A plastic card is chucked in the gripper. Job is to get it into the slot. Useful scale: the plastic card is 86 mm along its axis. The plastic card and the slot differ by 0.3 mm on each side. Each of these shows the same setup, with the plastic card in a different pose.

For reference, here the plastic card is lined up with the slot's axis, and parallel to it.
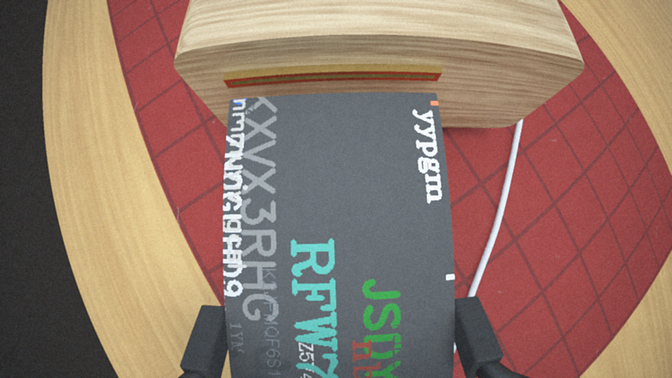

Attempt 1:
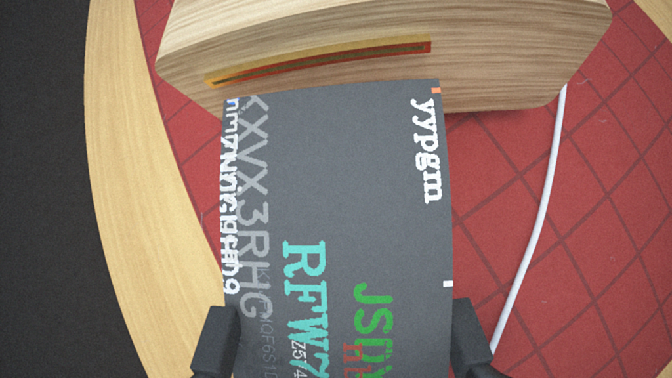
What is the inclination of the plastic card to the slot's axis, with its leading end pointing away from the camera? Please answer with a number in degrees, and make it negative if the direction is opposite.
-6.4
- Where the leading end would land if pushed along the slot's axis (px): [324, 68]

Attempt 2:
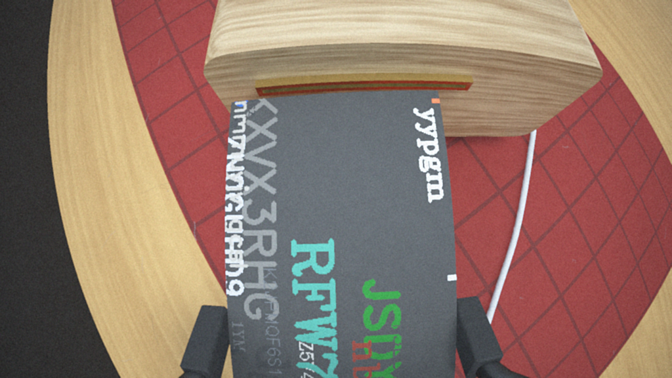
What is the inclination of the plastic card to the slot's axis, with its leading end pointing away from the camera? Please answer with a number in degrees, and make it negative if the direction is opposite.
-2.4
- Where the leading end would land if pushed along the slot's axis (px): [332, 86]

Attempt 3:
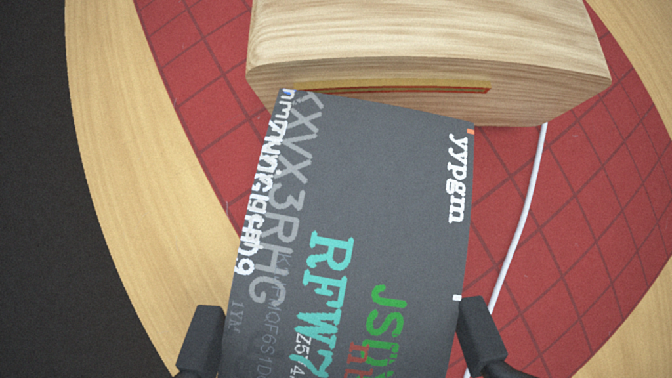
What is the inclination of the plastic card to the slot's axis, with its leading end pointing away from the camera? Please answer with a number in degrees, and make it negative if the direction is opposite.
10.3
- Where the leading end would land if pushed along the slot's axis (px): [377, 83]
